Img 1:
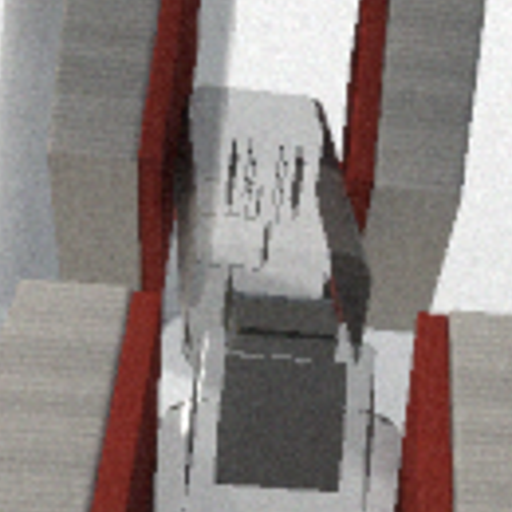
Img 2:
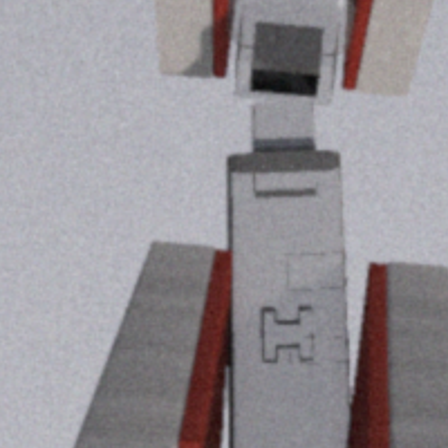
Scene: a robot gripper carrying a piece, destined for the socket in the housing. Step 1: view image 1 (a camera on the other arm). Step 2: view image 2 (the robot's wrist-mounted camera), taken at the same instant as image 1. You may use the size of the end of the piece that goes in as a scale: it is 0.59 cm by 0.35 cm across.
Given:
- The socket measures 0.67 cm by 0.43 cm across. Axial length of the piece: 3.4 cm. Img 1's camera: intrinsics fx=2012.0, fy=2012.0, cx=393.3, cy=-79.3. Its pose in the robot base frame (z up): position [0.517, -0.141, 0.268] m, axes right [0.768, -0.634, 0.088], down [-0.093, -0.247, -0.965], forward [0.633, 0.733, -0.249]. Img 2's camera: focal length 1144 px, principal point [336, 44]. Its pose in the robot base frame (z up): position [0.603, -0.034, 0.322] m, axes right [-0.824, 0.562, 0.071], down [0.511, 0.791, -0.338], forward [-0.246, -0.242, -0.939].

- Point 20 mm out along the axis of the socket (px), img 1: [300, 181]
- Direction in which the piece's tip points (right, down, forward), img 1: [0.13, 0.25, -0.96]
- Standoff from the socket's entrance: 3 mm
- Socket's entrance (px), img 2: [284, 83]
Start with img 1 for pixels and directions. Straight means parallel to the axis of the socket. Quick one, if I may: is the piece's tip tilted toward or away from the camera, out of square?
Toward
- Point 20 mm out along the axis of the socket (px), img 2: [266, 275]
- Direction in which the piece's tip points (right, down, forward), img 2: [-0.04, -0.94, 0.33]
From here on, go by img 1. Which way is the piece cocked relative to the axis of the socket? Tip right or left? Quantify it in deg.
Right, 6.5 degrees
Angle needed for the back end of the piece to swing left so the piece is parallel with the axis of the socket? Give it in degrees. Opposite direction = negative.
-6.5
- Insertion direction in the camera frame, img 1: [-0.01, 0.47, -0.88]
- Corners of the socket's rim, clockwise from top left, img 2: [250, 68], [320, 75], [316, 97], [249, 91]
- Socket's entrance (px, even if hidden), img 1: [284, 388]
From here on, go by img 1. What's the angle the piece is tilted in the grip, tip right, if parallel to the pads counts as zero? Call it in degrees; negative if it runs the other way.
6.7
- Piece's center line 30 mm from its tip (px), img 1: [252, 164]
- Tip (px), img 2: [283, 106]
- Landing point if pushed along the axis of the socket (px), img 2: [285, 83]
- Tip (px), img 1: [284, 357]
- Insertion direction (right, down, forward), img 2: [0.06, -0.83, 0.55]
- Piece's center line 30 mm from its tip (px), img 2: [291, 432]
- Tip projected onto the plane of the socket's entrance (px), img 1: [282, 388]
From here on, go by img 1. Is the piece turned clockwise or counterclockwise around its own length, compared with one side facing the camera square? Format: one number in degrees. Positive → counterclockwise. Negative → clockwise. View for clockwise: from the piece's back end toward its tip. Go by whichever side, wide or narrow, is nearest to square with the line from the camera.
16.8
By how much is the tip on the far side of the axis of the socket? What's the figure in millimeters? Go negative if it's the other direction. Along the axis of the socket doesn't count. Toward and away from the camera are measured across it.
0
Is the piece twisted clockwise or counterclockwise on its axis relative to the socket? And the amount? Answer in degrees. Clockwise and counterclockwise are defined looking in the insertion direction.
Counterclockwise, 4.8 degrees
